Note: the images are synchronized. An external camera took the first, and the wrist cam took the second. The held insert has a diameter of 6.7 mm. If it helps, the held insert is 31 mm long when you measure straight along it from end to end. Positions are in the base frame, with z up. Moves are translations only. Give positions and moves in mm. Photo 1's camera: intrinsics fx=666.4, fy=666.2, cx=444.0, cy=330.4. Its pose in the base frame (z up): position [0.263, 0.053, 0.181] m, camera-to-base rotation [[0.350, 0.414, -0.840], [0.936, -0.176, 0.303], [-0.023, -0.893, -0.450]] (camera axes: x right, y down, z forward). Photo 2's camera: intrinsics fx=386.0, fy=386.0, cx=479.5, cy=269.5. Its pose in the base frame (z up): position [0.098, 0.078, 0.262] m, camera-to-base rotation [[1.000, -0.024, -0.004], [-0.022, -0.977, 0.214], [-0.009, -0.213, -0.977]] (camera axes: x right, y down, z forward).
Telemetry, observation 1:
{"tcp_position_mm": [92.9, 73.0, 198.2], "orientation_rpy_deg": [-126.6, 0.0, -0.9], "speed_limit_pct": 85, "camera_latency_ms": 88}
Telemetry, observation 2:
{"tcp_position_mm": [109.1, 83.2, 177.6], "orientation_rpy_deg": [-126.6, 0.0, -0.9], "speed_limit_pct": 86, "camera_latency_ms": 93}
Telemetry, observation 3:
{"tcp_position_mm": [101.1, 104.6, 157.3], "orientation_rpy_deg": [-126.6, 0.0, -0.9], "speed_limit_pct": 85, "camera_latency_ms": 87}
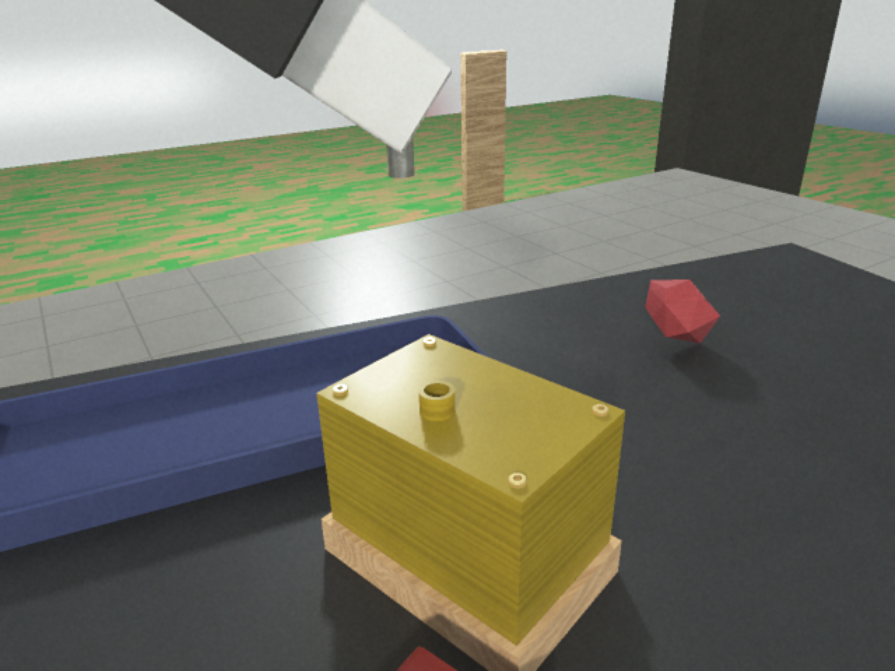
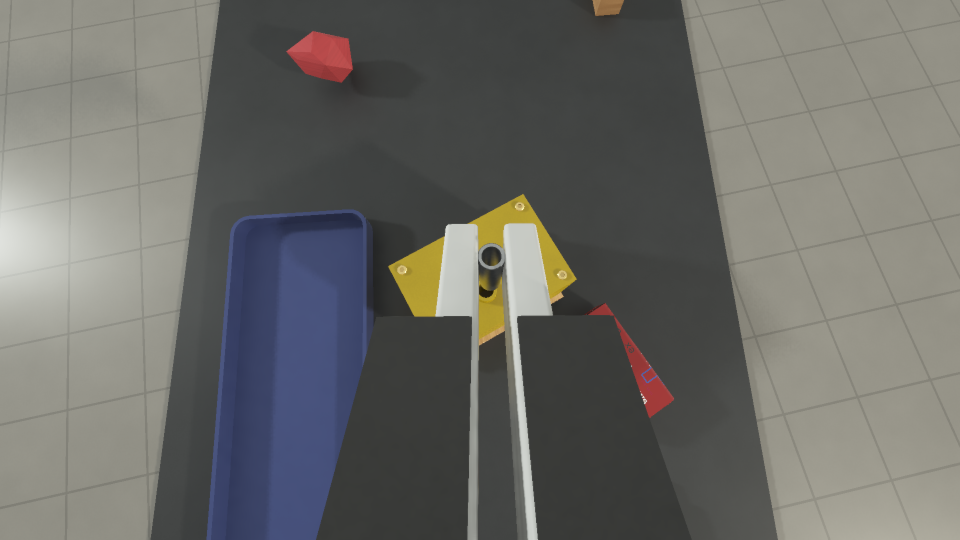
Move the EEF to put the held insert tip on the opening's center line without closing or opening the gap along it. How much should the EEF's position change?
[-0.8, 7.9, 0.0]

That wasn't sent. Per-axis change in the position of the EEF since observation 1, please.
[8.2, 31.6, -40.9]

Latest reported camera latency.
87 ms
